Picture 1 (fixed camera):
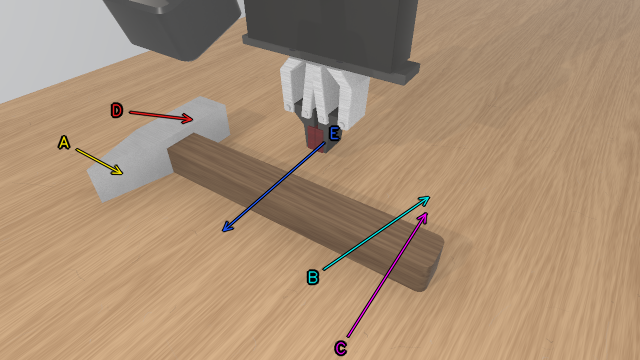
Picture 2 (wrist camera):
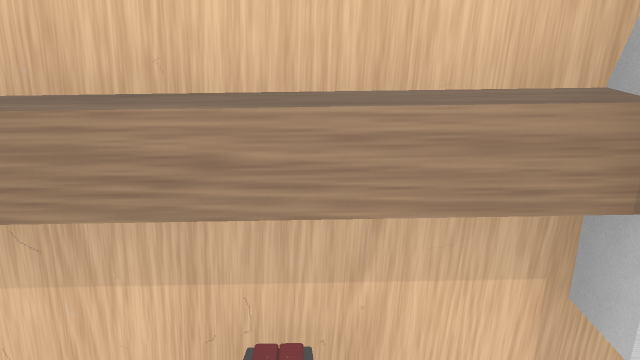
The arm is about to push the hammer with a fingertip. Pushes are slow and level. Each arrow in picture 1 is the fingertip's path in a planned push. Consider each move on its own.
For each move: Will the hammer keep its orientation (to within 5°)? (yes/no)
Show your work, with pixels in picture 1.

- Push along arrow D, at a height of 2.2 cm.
Center of mass: (184, 145)
Path: (130, 112) to (191, 119)
Looking along the push, its line passes 2.1 cm left of the center of mass.
Pushing on the left turns it clockwise.
Answer: no

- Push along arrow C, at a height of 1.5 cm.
Center of mass: (184, 145)
Path: (348, 336) to (425, 214)
Looking along the push, its line passes 17.3 cm right of the center of mass.
Pushing on the right turns it counterclockwise.
Answer: no

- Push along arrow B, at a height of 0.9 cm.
Center of mass: (184, 145)
Path: (323, 269) to (428, 197)
Looking along the push, its line passes 14.7 cm right of the center of mass.
Pushing on the right turns it counterclockwise.
Answer: no

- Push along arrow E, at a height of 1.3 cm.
Center of mass: (184, 145)
Path: (324, 142) to (223, 230)
Looking along the push, its line passes 8.3 cm left of the center of mass.
Pushing on the left turns it clockwise.
Answer: no
